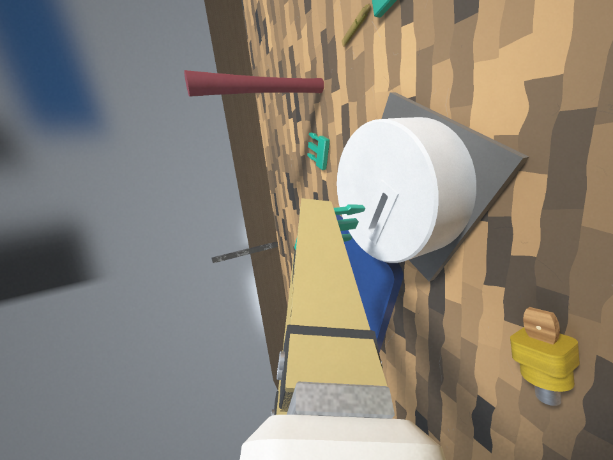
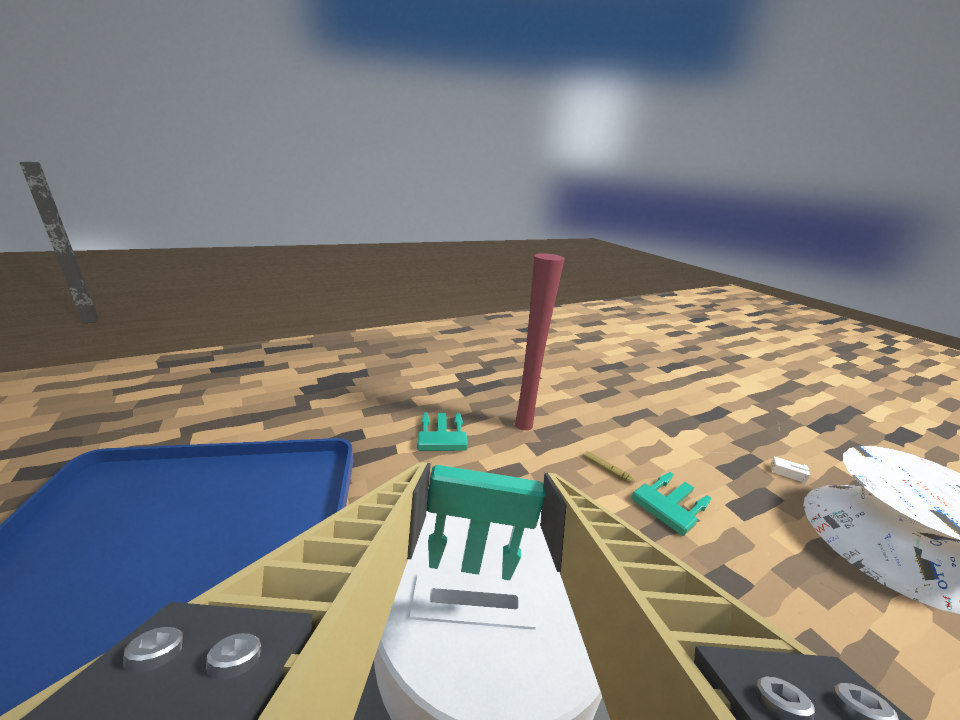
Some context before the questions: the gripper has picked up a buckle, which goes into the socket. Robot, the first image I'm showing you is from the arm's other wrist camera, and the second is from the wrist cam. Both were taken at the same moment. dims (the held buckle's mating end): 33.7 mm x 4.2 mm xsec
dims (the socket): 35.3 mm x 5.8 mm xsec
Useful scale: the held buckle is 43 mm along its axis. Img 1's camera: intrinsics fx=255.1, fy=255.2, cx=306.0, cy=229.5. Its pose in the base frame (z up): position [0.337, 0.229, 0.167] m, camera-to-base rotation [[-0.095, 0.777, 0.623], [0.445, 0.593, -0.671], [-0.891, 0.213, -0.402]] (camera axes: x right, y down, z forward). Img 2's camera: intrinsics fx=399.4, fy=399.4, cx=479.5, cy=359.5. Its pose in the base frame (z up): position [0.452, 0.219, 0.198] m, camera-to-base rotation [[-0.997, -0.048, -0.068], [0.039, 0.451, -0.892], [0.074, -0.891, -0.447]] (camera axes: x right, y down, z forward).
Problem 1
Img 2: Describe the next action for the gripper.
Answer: Swing the buckle's rear end 4° to the left and 3° nearer to the camera, pivoting on its leading end. Move the buckle 2.5 mm to the right and 1.5 mm further from the camera. Then push it straight in.
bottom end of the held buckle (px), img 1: [356, 223]
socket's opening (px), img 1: [377, 214]
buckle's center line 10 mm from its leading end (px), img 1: [344, 224]
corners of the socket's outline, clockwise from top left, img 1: [383, 191], [388, 196], [372, 234], [368, 229]
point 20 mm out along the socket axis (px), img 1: [355, 219]
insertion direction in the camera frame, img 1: [0.89, -0.21, 0.40]
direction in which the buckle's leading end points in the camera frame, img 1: [0.90, -0.13, 0.42]
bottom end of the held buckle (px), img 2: [470, 569]
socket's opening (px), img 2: [473, 598]
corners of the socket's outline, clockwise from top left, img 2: [430, 587], [518, 595], [518, 609], [428, 602]
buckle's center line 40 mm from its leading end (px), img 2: [487, 485]
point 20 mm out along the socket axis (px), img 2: [477, 565]
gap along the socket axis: 19.2 mm
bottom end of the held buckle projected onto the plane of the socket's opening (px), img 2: [467, 601]
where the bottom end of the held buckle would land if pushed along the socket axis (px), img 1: [377, 217]
